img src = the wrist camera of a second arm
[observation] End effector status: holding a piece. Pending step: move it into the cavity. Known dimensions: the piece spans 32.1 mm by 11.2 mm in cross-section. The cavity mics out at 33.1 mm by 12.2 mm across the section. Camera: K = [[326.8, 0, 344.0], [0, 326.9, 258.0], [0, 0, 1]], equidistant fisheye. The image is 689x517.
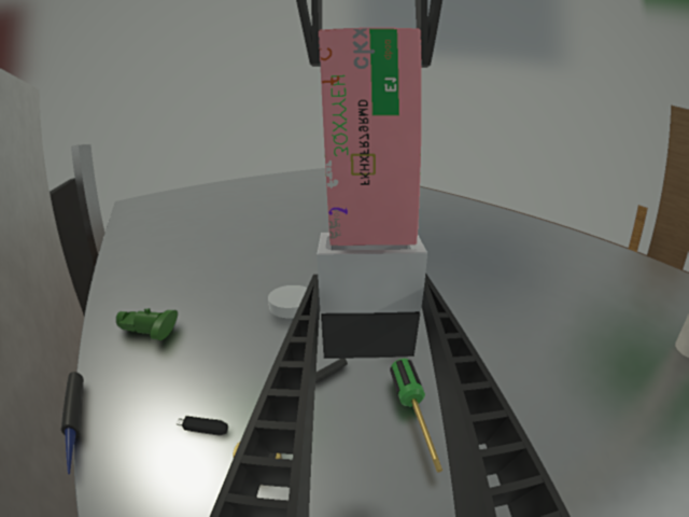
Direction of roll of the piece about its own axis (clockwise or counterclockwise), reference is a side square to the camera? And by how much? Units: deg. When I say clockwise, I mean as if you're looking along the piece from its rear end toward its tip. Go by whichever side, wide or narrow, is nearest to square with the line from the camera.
2° counterclockwise
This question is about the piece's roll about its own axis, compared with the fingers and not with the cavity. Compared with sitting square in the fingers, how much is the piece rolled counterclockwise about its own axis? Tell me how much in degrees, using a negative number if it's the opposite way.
0
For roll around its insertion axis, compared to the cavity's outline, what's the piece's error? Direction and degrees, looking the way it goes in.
Clockwise 3°
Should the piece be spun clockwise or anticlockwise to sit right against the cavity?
anticlockwise
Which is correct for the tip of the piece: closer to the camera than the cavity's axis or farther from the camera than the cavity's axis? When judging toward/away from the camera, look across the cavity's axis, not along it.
closer
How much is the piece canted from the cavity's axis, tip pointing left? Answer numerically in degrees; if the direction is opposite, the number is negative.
-1
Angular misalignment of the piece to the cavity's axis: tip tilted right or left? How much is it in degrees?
1° right
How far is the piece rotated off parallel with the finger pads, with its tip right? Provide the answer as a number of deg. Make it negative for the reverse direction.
+1
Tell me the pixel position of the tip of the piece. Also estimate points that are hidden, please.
(373, 239)
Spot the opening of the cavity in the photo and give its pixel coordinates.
(371, 241)
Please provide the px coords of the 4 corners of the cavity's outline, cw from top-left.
(331, 236), (407, 235), (413, 247), (330, 248)
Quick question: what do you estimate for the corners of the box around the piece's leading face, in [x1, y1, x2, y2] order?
[331, 233, 415, 245]
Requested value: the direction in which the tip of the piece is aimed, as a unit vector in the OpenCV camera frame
[0.04, 0.89, 0.46]
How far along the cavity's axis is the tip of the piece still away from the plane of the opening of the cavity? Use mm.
5.2 mm
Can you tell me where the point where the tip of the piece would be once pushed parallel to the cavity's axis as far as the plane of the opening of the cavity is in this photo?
(372, 251)
